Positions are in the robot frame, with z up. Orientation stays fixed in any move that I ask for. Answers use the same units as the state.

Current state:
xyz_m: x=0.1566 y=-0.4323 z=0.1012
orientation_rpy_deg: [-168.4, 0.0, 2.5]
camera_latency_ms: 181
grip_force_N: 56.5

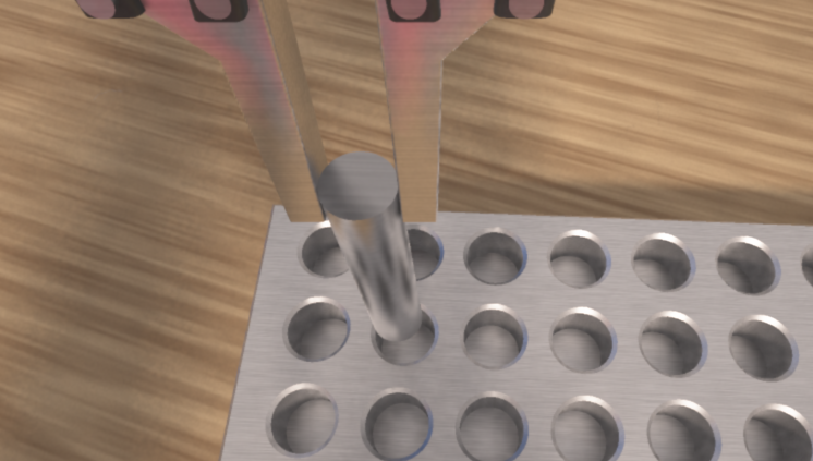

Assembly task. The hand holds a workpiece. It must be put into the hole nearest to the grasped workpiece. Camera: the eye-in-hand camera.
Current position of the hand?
x=0.1566 y=-0.4323 z=0.1012
